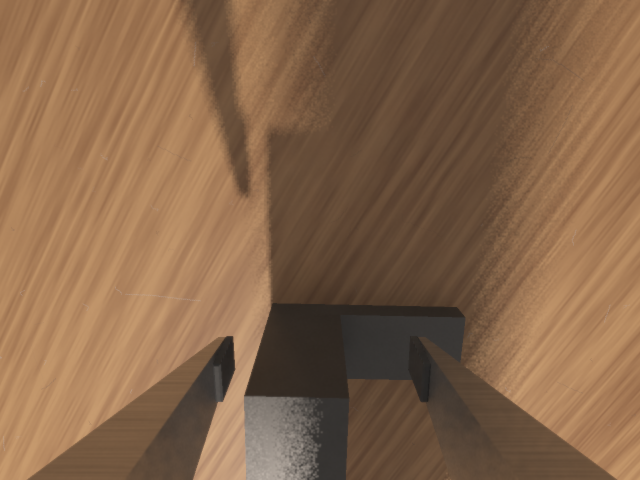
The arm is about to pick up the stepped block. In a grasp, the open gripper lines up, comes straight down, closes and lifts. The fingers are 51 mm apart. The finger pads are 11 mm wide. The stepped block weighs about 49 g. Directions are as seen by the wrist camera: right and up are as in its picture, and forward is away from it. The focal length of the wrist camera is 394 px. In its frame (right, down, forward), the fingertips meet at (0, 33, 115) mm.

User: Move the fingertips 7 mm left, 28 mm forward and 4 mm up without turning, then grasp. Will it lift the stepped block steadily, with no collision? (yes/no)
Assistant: yes

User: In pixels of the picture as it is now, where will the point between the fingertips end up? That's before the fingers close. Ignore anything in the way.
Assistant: (301, 320)
